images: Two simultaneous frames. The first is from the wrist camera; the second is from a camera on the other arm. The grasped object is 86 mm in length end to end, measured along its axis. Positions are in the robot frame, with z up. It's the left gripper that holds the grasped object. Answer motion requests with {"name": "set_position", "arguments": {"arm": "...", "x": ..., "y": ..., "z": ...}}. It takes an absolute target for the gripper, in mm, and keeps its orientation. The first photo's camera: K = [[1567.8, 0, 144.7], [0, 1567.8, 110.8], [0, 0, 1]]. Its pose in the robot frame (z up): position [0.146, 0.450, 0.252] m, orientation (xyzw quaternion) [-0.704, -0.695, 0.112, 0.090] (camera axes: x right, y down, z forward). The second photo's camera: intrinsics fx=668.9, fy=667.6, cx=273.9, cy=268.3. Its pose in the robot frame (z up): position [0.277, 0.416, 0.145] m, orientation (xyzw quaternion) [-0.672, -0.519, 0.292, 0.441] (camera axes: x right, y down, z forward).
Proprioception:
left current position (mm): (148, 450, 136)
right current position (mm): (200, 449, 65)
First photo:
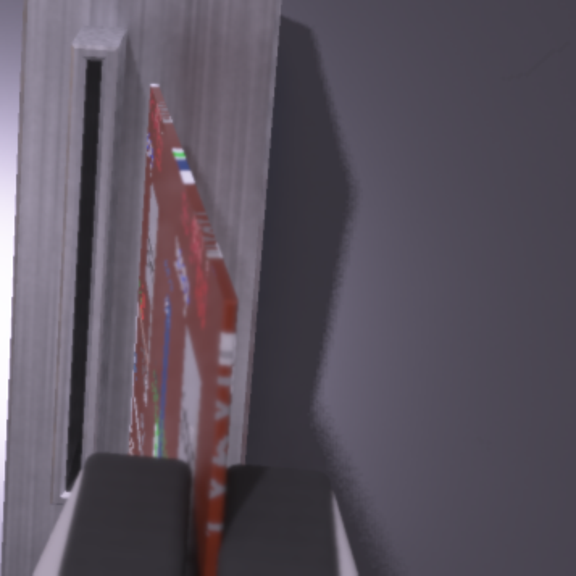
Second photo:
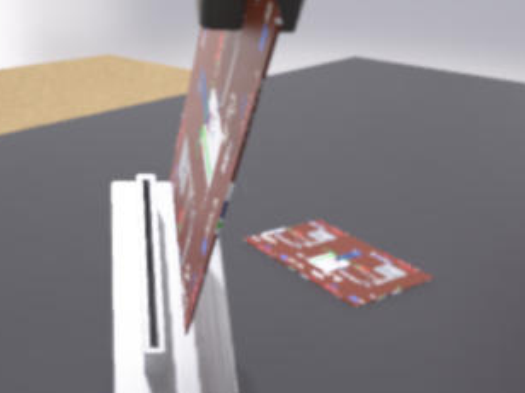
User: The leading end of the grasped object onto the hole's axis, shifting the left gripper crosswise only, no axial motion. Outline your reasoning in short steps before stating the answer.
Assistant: Now at (148, 450, 136)
Move by (-2, -7, 1)
x: 148 - 2 = 146
y: 450 - 7 = 443
z: 136 + 1 = 137
Final answer: {"name": "set_position", "arguments": {"arm": "left", "x": 146, "y": 443, "z": 137}}
